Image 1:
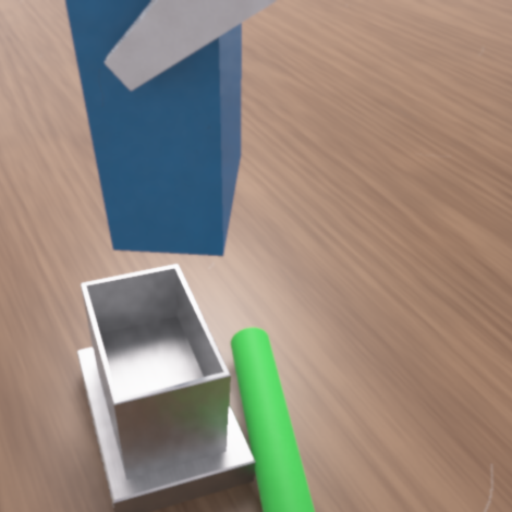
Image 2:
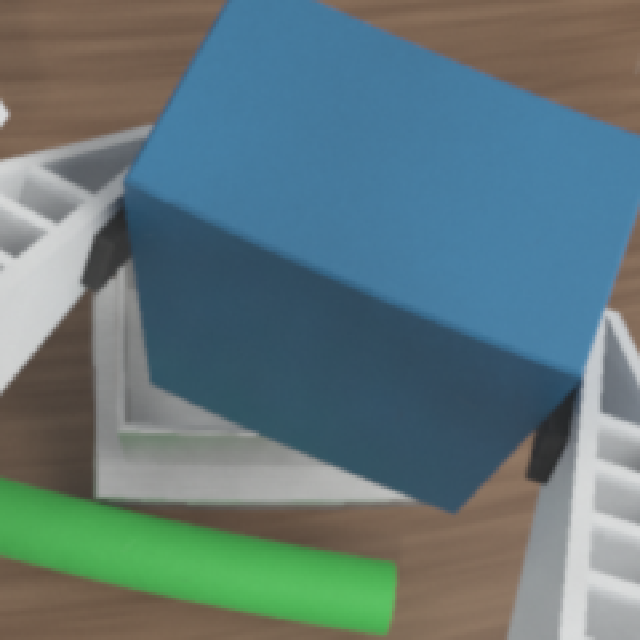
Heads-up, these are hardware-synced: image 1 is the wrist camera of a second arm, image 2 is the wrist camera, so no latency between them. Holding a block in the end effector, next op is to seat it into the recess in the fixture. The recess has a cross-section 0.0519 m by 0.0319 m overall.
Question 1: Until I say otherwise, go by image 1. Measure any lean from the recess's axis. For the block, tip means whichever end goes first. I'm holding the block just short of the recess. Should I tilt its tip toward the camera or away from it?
Toward the camera.

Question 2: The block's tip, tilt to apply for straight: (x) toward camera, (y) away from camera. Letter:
x

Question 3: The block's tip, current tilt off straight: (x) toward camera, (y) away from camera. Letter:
y

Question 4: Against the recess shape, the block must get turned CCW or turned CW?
CCW

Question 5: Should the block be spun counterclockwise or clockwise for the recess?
Counterclockwise

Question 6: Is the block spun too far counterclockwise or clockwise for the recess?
Clockwise

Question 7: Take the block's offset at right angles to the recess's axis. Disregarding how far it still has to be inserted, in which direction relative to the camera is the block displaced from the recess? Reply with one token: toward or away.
away

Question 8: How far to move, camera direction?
10.5 mm toward the camera.

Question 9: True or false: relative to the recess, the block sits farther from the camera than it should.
True

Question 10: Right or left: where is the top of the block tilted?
left

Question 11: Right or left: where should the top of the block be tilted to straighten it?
right

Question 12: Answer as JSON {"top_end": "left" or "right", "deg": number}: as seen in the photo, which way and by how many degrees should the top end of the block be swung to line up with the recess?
{"top_end": "right", "deg": 3}

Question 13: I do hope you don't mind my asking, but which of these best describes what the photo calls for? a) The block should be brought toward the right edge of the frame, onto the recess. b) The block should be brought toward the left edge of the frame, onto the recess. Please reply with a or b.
b
